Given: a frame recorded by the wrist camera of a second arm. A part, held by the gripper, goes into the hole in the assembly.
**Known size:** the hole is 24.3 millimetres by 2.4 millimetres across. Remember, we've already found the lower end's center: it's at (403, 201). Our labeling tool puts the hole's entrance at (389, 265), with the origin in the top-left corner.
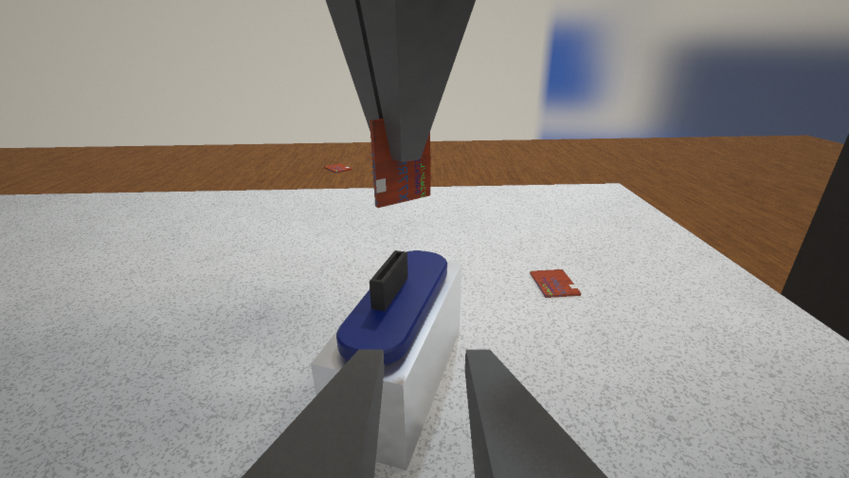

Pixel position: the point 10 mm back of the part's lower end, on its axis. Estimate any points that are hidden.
(402, 176)
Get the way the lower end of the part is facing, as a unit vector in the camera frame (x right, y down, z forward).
[0.01, 0.90, 0.43]
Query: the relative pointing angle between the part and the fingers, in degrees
5°
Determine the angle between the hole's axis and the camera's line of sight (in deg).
61°
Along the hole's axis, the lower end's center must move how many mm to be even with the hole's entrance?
30 mm
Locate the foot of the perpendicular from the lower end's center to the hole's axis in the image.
(385, 199)
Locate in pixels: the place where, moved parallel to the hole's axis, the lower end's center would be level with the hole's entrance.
(405, 267)
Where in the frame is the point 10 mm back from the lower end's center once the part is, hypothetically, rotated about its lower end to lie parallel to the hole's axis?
(402, 176)
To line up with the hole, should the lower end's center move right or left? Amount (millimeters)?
left, 7 mm
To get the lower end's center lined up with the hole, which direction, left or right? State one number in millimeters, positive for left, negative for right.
7
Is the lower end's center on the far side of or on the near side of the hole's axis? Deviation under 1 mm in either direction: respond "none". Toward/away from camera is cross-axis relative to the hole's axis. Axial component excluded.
near side
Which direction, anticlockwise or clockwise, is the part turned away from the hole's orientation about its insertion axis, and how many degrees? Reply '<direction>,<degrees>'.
clockwise,39
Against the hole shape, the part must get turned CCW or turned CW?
CCW
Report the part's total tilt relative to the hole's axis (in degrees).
0°
